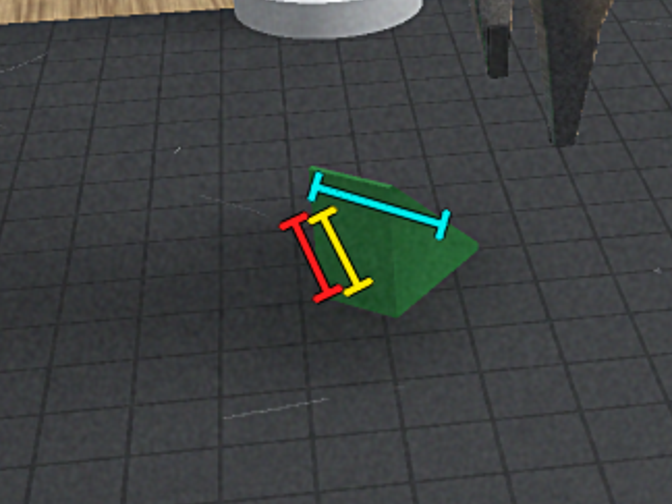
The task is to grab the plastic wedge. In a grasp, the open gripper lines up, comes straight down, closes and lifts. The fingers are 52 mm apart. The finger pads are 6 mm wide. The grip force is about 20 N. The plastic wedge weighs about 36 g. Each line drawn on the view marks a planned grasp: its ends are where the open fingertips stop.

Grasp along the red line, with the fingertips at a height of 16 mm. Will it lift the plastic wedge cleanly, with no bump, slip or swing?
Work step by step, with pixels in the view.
Open fingertips: (294, 221) and (327, 293)
Way in: clear.
The fingers overlap it by 31 mm from their tips.
They meet a corner or a slope.
That's too steep for friction to hold.
Answer: No
